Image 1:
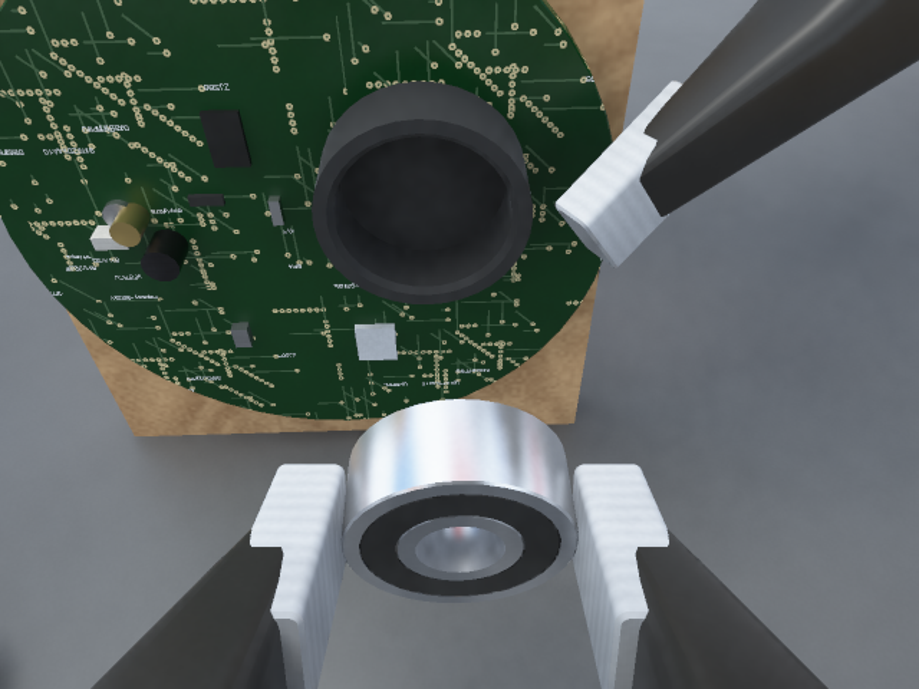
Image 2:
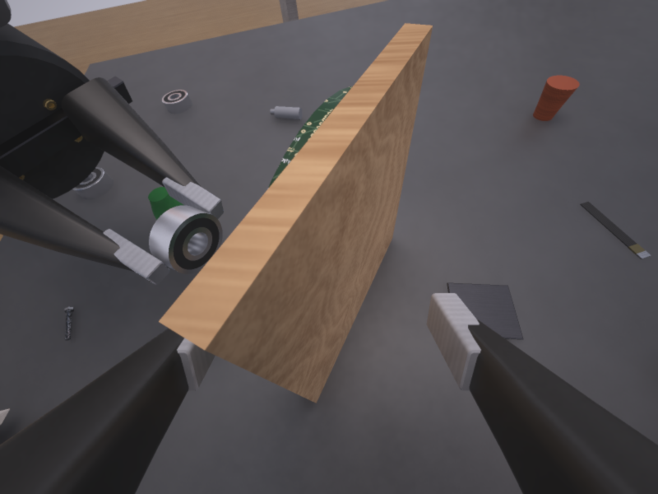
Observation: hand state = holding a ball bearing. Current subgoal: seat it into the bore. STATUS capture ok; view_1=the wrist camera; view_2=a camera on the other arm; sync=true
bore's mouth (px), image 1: (423, 222)
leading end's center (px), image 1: (457, 469)
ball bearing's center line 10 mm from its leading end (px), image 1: (459, 530)
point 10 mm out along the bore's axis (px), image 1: (422, 256)
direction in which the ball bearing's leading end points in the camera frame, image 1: [-0.03, -0.70, 0.71]
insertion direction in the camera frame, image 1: [-0.03, -0.70, 0.71]
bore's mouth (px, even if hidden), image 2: (273, 255)
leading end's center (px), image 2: (198, 244)
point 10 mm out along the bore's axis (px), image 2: (253, 247)
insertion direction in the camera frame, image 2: [0.89, 0.34, -0.31]
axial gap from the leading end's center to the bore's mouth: 45.3 mm
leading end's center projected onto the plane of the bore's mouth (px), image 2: (274, 278)
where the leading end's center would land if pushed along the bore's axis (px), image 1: (451, 274)
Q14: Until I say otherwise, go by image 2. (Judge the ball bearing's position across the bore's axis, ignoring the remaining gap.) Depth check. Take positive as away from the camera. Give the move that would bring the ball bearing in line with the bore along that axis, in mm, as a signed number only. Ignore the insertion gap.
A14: -9.9
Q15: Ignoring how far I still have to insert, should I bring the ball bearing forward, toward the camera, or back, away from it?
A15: I should bring it forward.
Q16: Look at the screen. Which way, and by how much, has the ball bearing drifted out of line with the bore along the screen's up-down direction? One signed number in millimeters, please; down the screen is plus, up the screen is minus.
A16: +8.6 mm
